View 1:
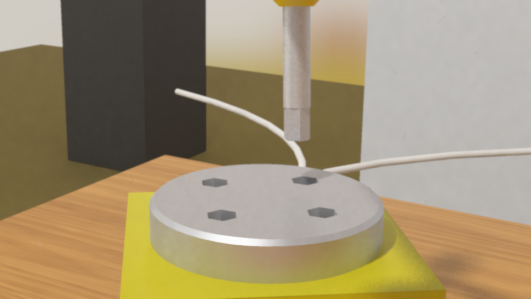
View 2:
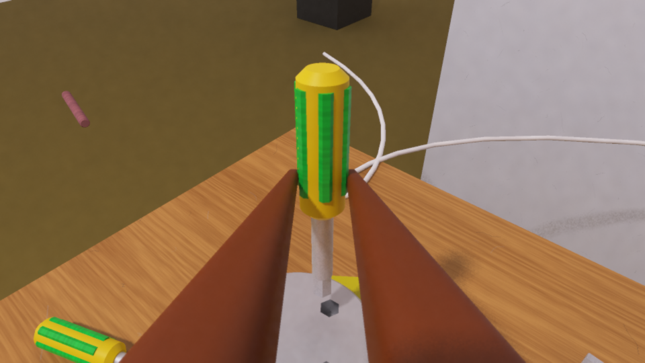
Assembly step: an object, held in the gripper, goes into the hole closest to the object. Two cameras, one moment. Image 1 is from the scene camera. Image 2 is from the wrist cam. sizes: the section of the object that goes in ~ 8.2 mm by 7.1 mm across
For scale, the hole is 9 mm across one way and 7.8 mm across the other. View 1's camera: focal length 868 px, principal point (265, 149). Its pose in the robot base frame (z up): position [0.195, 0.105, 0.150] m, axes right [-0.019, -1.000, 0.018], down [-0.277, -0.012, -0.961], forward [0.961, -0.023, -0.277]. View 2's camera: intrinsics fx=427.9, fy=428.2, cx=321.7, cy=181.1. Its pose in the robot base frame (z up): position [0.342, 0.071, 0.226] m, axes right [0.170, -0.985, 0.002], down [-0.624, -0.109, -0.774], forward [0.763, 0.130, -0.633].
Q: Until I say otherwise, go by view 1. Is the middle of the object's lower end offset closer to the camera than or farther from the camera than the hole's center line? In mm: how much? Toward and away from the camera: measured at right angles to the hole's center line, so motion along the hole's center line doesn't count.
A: 2 mm closer

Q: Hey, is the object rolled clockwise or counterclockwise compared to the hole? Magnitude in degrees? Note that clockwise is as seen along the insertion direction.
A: 4° counterclockwise

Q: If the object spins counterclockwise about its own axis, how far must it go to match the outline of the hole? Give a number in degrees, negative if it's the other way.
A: -4

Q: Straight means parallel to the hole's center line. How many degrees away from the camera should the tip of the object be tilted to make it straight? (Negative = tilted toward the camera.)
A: 8°

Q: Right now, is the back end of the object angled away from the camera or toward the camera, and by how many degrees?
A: Away from the camera, 8 degrees

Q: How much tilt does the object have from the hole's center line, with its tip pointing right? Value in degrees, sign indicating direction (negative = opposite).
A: 2

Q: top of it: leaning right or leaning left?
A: left

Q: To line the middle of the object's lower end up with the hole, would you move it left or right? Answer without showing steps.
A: Right

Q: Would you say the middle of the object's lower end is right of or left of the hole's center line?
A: Left
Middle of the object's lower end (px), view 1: (297, 139)
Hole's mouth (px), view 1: (305, 180)
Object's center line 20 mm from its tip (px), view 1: (296, 73)
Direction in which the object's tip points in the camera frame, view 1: [0.01, 0.99, 0.15]
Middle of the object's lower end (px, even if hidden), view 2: (322, 291)
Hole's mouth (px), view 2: (329, 308)
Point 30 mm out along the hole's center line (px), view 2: (330, 262)
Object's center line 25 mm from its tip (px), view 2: (322, 243)
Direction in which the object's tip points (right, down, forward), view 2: [0.00, 0.85, 0.52]
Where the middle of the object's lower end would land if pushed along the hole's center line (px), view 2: (322, 310)
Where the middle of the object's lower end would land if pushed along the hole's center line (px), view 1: (295, 182)
